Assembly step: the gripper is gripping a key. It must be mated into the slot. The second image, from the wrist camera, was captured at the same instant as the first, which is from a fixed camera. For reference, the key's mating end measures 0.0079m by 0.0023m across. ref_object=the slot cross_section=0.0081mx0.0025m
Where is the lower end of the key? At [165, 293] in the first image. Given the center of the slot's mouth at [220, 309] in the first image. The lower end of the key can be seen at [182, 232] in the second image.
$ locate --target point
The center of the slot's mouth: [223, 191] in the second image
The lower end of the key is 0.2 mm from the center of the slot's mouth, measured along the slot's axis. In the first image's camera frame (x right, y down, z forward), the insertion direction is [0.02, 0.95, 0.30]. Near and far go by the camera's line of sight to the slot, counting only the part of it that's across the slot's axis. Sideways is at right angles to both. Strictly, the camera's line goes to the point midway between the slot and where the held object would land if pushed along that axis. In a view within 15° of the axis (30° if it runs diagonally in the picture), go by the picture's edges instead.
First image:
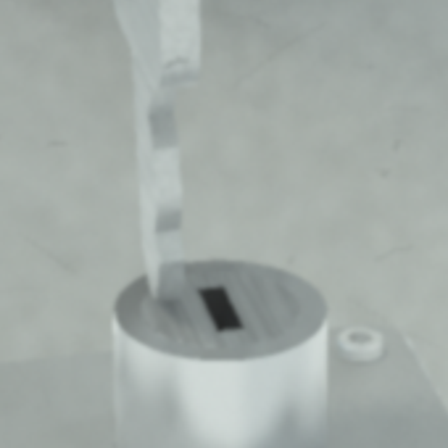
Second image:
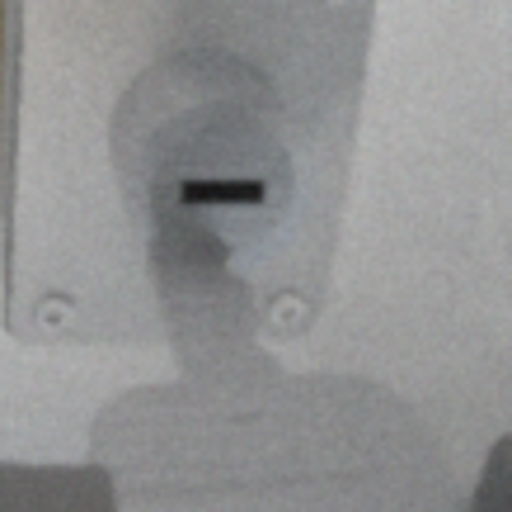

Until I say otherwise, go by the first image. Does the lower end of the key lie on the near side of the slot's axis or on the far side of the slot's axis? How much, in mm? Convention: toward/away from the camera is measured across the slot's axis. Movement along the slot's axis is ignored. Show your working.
The first image: leading end at [165, 293], slot at [220, 309]
The second image: leading end at [182, 232], slot at [223, 191]
Let g be the gap along the axis, d the offset away from the first image's camera, and s the offset to the right in the first image
s ≈ -4.8 mm
In the first image it looks 1.3 mm out along the axis: 0.88 g + 0.47 d = 1.3
In the second image it looks 1.9 mm out along the axis: 0.5 g - 0.56 d - 0.66 s = 1.9
Solving: g = 0.2 mm, d = 2.4 mm
Answer: Far side, 2.4 mm
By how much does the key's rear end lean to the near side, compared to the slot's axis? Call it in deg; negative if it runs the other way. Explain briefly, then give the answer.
If it were straight, the key would be seen about 62° from end-on
It's seen about 61° from end-on
Its rear end leans 62 - 61 = 1° to the near side, so its leading end points to the far side
Answer: +1
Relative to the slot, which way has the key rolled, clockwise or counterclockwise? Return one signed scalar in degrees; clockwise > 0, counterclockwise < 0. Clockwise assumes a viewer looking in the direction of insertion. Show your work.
Across its leading end, its midline runs from [153, 295] to [178, 291]
Matched to the slot, that would run from [153, 295] to [178, 291]
So it's rolled about 0°
Answer: 0
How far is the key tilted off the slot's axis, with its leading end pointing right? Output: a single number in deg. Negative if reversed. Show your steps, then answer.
Leading end at [165, 293]
20 mm back along its center line: [155, 88]
If it were straight, that would be at [163, 84]
The difference has a component of 8.2 px left
At about 11.61 px/mm, that's 8.2 / 11.61 = 0.7 mm
Its rear end leans asin(0.7 / 20) = 2° that way, so its leading end points right
Answer: +2
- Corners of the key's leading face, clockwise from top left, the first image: [150, 288], [175, 285], [181, 298], [155, 301]
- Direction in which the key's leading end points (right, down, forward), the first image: [0.06, 0.94, 0.33]
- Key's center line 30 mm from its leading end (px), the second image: [261, 453]
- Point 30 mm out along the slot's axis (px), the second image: [310, 389]
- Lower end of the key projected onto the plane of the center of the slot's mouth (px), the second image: [182, 231]
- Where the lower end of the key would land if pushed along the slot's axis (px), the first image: [165, 295]
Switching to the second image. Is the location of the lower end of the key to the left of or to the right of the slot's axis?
Left
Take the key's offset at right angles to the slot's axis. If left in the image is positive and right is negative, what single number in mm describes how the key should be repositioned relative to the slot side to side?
-4.9 mm
